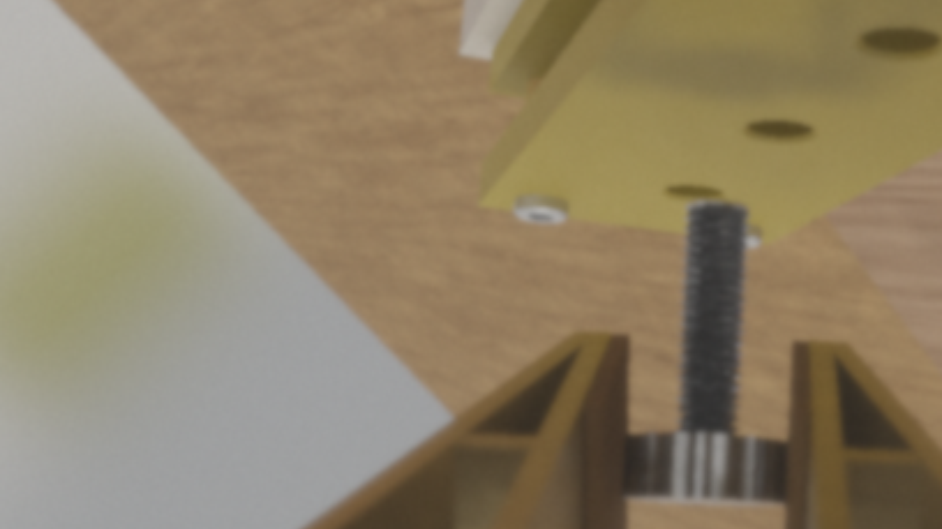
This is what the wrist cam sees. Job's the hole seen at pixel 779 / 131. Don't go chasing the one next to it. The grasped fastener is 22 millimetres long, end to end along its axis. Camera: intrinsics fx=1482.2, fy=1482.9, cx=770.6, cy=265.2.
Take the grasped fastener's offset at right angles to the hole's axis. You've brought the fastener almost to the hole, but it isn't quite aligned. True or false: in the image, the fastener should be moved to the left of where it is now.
False

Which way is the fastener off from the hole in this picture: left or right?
left

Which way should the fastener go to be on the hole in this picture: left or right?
right

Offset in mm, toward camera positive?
9 mm
